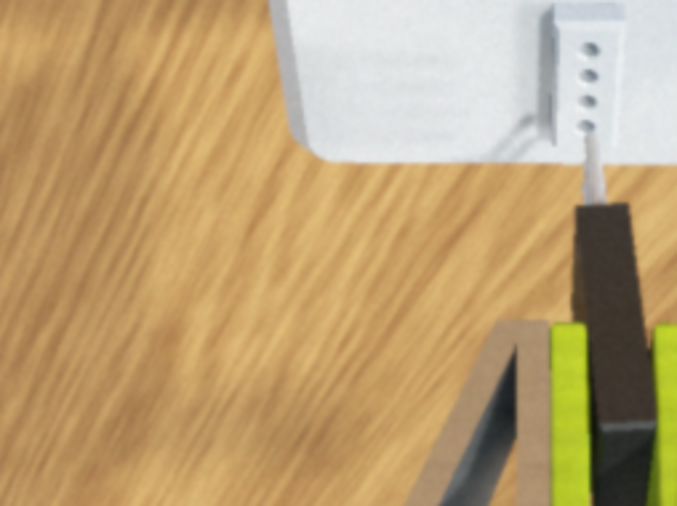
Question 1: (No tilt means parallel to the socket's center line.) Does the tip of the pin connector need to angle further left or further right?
Further right
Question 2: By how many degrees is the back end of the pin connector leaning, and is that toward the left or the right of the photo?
4°, toward the right.
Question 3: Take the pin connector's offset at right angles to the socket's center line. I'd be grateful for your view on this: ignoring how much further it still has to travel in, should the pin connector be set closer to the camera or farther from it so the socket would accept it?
closer
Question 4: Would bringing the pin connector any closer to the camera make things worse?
No
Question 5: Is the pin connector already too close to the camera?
No
